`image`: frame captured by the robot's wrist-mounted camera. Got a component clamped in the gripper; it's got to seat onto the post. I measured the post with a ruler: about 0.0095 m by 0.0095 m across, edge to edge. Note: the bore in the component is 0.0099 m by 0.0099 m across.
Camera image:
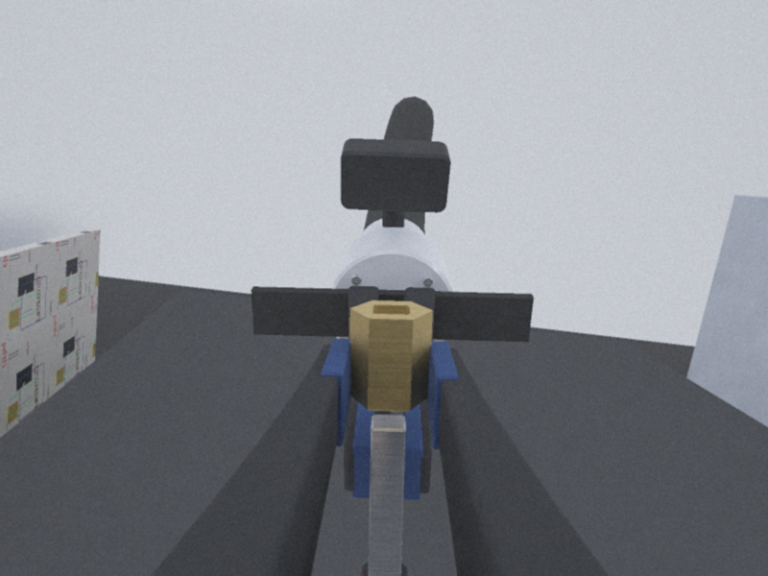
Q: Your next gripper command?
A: It's lined up and straight, so push it straight on.
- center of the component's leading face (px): (389, 396)
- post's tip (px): (388, 421)
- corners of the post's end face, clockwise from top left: (374, 414), (403, 415), (403, 428), (373, 427)
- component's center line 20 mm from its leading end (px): (390, 327)
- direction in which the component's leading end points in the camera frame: [-0.02, 0.98, 0.20]
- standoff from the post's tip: 7.3 mm
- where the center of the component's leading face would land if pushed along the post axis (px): (388, 421)
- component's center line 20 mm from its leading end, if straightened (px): (390, 327)
